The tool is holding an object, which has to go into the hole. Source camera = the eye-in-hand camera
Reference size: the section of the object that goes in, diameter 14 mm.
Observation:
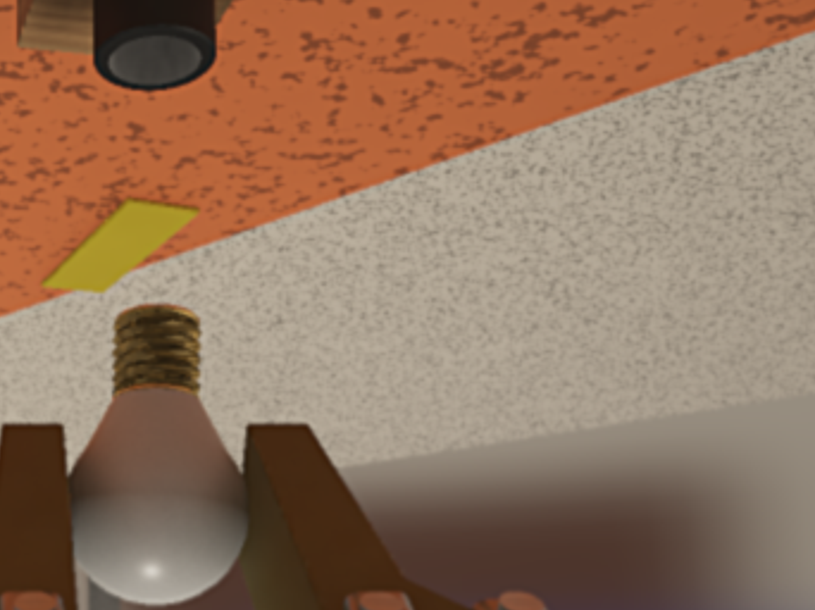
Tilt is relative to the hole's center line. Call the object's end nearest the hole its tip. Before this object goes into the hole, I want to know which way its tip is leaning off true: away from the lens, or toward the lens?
Away from the lens
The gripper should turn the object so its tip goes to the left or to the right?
So the tip goes to the left.
